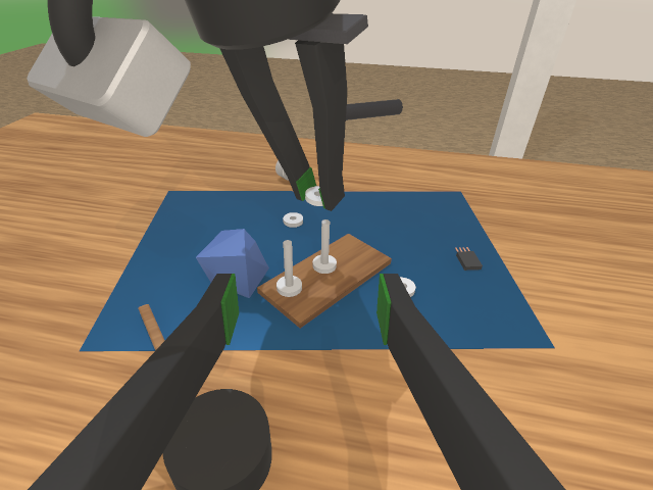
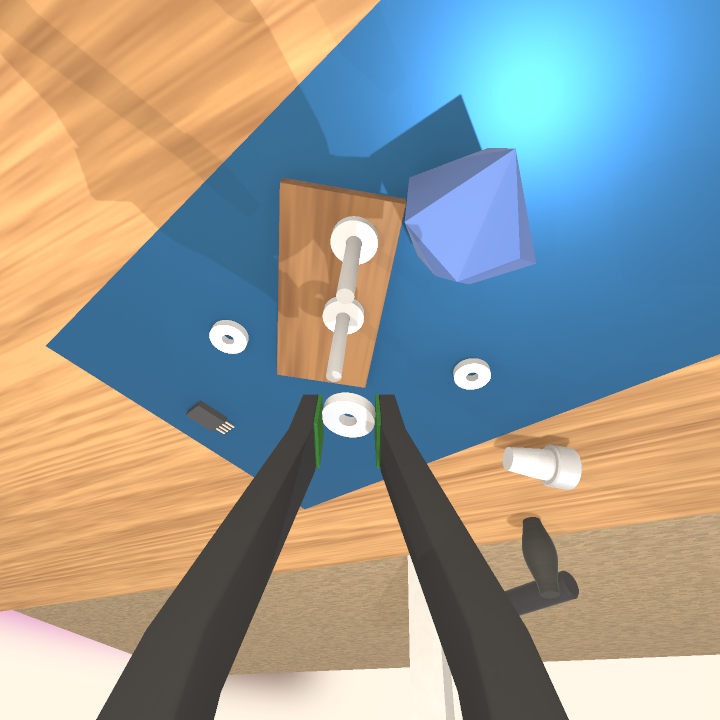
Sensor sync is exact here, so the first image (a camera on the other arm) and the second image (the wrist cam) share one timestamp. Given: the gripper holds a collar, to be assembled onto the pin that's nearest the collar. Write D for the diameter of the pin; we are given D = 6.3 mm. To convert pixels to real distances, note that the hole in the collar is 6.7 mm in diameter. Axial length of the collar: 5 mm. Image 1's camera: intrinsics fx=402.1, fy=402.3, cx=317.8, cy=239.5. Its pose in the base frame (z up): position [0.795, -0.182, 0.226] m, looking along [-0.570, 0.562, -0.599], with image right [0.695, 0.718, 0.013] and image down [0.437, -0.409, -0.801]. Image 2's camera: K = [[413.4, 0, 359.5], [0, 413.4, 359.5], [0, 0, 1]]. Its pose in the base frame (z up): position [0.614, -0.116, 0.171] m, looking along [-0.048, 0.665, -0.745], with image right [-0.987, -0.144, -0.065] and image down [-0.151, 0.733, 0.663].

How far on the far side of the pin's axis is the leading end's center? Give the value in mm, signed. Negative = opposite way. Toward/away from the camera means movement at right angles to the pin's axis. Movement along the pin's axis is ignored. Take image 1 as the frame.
5
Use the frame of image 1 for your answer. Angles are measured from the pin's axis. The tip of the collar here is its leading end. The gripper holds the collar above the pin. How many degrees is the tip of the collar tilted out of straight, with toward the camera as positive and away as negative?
-3.9°
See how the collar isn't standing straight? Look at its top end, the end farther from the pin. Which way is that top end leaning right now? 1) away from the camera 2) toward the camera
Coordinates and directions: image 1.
2
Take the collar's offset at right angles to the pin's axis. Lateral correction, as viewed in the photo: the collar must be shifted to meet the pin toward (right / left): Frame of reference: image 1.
Right
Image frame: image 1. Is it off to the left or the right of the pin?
left
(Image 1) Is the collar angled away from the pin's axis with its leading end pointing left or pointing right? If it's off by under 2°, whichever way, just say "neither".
Left
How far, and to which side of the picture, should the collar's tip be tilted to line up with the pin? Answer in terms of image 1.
3.5° to the right
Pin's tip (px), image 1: (325, 221)
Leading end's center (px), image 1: (318, 198)
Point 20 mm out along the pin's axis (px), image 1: (326, 199)
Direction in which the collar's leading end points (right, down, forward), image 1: [-0.07, 0.76, 0.65]
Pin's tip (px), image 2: (333, 376)
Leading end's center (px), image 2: (349, 410)
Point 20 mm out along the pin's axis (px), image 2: (327, 413)
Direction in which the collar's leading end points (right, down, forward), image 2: [0.16, -0.64, 0.75]
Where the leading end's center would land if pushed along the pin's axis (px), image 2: (353, 378)
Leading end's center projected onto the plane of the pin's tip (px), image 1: (317, 218)
